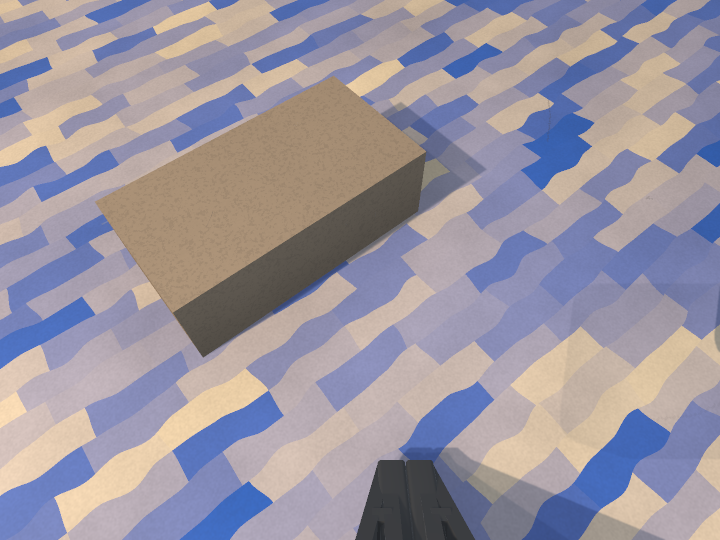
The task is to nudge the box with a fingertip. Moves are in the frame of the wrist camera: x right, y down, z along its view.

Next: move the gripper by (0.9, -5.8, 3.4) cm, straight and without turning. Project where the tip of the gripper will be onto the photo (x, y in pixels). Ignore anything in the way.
(424, 241)

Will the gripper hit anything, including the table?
No.

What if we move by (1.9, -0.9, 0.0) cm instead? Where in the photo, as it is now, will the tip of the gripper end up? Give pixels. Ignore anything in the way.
(484, 432)
